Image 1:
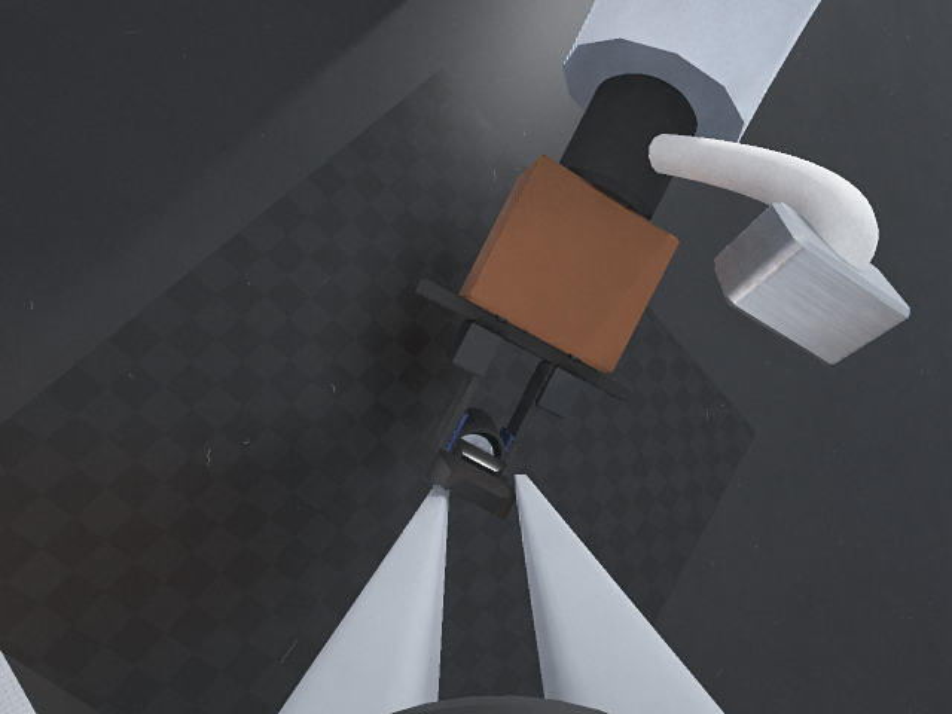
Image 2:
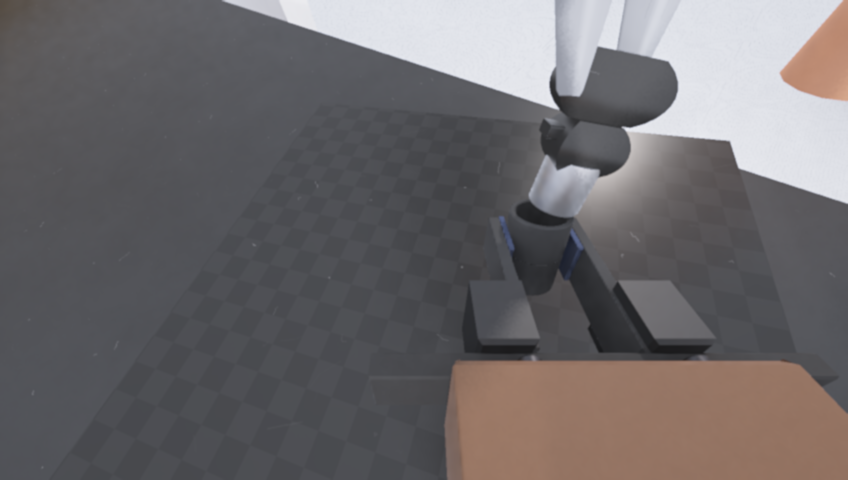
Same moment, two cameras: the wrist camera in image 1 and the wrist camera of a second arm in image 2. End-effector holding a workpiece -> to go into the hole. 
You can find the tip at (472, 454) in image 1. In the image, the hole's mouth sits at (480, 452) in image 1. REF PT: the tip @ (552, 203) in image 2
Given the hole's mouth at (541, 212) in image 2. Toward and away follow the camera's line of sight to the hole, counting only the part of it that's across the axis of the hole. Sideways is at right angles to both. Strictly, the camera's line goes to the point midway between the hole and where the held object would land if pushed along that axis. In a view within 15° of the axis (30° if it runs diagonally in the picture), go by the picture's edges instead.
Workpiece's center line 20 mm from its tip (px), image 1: (472, 469)
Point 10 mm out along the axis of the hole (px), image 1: (484, 463)
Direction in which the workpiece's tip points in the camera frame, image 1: [-0.01, -0.08, 1.00]
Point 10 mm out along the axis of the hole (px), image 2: (548, 183)
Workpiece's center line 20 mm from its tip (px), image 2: (582, 144)
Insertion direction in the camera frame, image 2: [0.00, 0.82, 0.57]
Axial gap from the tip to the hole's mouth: 2.5 mm
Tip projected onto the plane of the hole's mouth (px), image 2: (550, 210)
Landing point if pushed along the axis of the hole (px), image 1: (471, 451)
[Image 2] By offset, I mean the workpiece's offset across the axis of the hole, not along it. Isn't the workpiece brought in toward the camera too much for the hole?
No
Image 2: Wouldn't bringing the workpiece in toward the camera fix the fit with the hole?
Yes
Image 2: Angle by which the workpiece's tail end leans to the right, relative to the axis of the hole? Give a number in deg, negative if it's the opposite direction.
+10
